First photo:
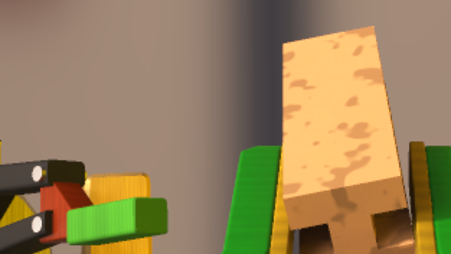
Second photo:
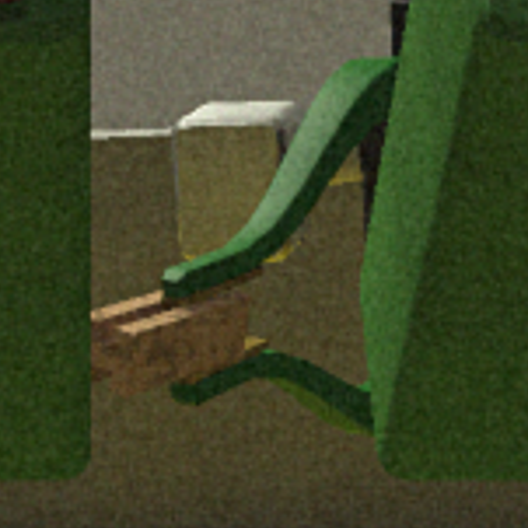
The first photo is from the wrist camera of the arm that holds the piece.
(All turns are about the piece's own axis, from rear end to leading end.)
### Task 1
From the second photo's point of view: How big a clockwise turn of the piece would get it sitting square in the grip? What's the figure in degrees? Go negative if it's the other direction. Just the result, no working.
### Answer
-10.7

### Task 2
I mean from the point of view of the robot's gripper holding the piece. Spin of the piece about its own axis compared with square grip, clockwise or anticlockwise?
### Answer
Anticlockwise
